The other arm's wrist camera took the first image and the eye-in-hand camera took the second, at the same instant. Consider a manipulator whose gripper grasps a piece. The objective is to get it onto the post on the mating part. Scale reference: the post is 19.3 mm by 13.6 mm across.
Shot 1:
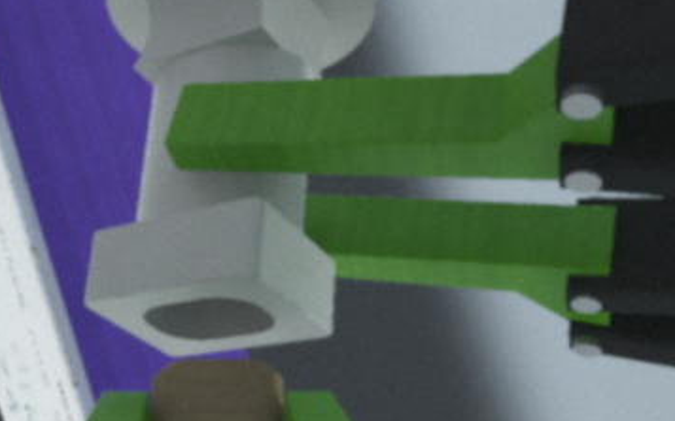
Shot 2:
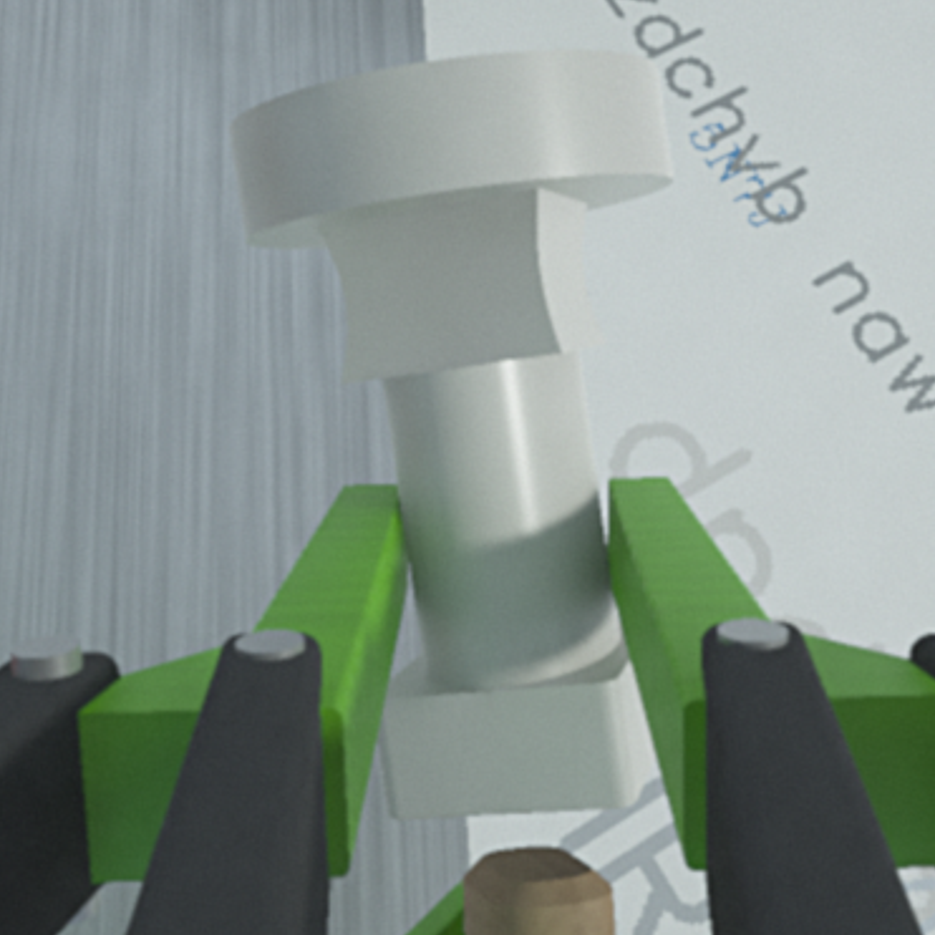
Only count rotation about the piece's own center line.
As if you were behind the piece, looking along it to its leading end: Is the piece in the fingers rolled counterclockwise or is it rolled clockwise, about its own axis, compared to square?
Clockwise
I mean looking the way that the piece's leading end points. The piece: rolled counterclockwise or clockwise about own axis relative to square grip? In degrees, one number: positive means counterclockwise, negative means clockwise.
-14
